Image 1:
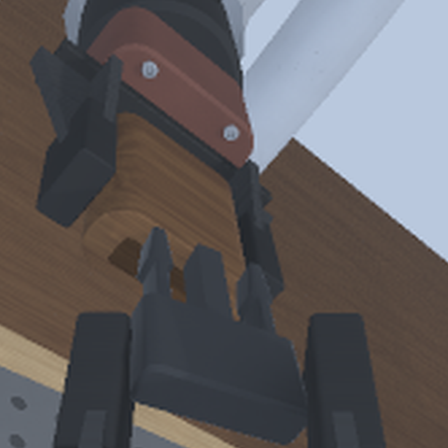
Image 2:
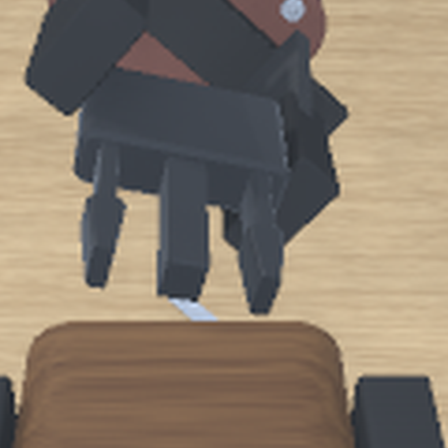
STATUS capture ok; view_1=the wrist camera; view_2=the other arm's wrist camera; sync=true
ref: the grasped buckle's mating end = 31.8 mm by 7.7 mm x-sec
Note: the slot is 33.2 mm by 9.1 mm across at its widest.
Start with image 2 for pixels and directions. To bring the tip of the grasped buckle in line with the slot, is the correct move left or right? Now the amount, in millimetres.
left, 1 mm
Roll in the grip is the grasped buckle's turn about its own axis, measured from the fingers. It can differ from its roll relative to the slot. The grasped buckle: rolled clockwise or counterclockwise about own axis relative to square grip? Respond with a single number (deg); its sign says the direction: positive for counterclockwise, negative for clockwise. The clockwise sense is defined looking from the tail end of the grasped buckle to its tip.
-28
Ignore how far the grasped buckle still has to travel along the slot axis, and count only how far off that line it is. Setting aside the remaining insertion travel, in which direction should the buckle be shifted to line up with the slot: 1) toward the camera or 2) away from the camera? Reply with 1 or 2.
2
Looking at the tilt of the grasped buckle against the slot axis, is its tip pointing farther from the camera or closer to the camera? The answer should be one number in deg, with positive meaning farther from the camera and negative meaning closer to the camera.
1
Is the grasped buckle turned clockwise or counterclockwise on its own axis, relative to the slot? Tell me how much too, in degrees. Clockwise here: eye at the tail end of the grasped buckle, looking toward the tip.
counterclockwise, 13°
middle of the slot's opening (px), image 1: (169, 281)
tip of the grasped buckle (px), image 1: (201, 258)
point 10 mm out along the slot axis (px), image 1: (170, 305)
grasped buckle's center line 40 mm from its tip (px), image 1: (218, 374)
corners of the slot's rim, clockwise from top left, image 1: (127, 235), (230, 301), (207, 322), (105, 260)
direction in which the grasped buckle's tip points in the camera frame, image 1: [-0.09, -0.63, 0.77]
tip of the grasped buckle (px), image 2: (183, 282)
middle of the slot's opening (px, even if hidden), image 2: (178, 372)
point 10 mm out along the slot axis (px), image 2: (178, 328)
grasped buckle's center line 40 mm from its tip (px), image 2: (181, 134)
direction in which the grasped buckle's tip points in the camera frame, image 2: [0.01, 0.71, -0.70]
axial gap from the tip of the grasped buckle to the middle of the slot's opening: 6 mm
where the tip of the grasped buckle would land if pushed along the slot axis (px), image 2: (183, 307)
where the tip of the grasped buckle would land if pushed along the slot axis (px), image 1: (200, 245)
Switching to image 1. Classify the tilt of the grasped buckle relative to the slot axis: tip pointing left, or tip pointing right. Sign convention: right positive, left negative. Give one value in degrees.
-1
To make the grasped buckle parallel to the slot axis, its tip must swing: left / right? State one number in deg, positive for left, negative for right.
-1
